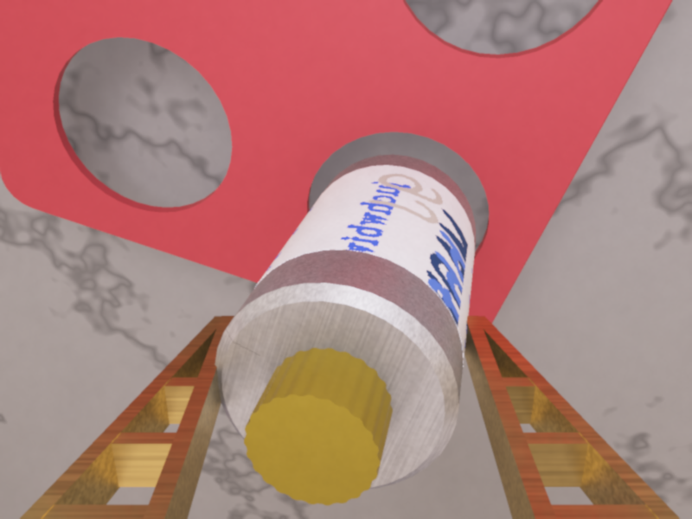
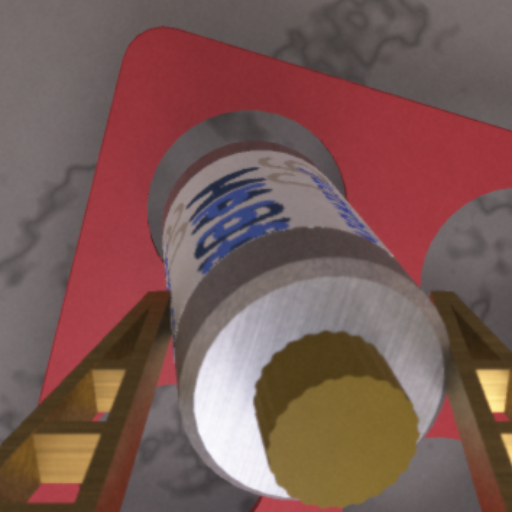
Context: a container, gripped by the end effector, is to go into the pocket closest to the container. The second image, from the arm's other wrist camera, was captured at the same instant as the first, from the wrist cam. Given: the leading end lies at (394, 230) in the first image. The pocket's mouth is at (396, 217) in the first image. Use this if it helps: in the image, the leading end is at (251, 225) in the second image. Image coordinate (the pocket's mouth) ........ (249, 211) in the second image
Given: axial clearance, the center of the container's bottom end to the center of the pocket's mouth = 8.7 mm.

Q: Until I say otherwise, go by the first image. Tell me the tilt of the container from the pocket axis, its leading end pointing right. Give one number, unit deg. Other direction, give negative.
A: +4
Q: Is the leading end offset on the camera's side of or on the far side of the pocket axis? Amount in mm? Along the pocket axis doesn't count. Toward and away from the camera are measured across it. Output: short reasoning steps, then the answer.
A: The first image: leading end at (394, 230), pocket at (396, 217)
The second image: leading end at (251, 225), pocket at (249, 211)
Let g be the gap along the axis, d the offset away from the first image's camera, and s the offset to the right in the first image
s ≈ 0.3 mm
In the first image it looks 3.1 mm out along the axis: 0.5 g + 0.86 d = 3.1
In the second image it looks 2.9 mm out along the axis: 0.21 g - 0.84 d - 0.5 s = 2.9
Solving: g = 8.7 mm, d = -1.5 mm
=> 1.5 mm to the camera's side
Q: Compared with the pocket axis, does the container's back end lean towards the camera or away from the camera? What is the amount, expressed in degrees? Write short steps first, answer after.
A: Leading end at (394, 230)
50 mm back along its center line: (356, 332)
If it were straight, that would be at (369, 363)
The difference has a component of 25.8 px towards the camera
At about 3.96 px/mm, that's 25.8 / 3.96 = 6.5 mm
Its back end leans asin(6.5 / 50) = 7° that way, so its leading end points away from the camera
=> 7° towards
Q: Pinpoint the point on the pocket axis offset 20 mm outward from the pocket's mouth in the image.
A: (388, 258)
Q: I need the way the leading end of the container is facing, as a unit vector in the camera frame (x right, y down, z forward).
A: [0.20, -0.43, 0.88]
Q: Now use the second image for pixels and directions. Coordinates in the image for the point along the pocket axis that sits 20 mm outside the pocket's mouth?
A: (257, 229)
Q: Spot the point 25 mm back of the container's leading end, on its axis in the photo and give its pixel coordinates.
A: (269, 267)
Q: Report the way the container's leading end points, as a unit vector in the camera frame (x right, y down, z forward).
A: [-0.20, -0.35, 0.91]
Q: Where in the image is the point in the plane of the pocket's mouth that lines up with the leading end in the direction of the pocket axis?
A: (247, 217)
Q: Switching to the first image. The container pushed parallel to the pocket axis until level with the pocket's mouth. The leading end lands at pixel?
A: (398, 213)
